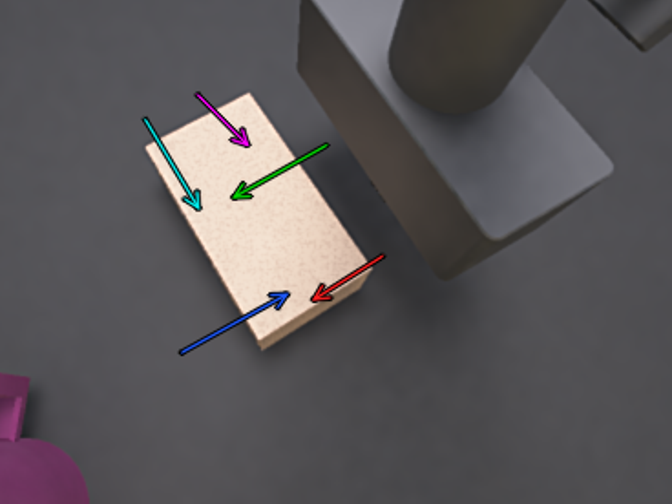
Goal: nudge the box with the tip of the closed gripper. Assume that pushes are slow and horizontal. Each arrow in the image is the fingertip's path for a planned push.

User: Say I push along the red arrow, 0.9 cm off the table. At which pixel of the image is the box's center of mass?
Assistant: (255, 219)

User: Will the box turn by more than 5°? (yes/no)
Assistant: yes
